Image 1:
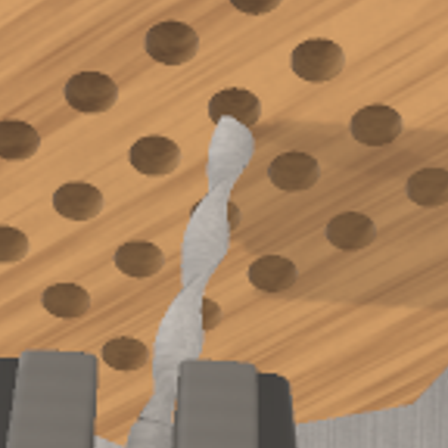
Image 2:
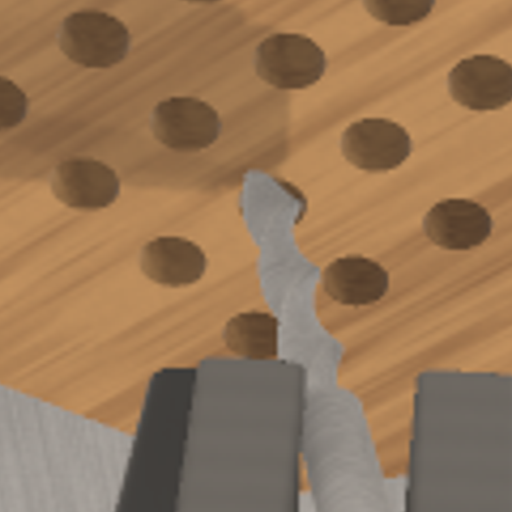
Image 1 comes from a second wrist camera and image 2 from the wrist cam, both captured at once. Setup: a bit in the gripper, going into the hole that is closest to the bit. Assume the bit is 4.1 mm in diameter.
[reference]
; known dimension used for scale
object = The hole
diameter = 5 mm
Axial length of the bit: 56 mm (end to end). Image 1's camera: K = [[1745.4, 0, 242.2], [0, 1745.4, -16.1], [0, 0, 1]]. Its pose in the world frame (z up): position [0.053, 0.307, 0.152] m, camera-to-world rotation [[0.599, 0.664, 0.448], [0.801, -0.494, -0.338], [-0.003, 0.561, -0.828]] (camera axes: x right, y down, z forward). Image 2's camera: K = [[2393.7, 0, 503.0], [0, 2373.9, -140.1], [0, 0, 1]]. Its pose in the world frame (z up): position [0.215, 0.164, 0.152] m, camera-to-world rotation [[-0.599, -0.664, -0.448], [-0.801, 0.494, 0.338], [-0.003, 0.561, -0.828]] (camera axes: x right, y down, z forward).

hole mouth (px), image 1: x=234, y=109
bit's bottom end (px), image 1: x=237, y=128
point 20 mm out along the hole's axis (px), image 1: x=233, y=258
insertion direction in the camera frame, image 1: [0.00, -0.56, 0.83]
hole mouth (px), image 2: x=272, y=204
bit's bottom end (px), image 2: x=266, y=190
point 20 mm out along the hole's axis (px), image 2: x=246, y=415
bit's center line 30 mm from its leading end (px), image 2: x=326, y=408
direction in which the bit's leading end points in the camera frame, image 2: [-0.21, -0.30, 0.93]
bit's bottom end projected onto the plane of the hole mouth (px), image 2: x=267, y=185
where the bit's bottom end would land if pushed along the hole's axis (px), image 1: x=237, y=124

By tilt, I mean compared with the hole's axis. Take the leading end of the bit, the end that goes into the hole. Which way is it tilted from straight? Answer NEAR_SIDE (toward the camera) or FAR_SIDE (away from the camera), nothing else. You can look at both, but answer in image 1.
NEAR_SIDE

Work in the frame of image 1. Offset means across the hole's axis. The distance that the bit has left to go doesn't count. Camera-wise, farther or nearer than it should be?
Farther

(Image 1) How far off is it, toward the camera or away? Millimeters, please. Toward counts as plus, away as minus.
-2 mm

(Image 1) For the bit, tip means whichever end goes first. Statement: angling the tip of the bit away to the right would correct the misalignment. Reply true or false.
false

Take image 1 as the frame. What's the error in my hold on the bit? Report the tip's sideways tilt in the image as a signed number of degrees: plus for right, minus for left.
12.1°

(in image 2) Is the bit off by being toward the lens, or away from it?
Toward the lens, 2 mm.

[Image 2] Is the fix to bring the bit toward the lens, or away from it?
Away from the lens, 2 mm.
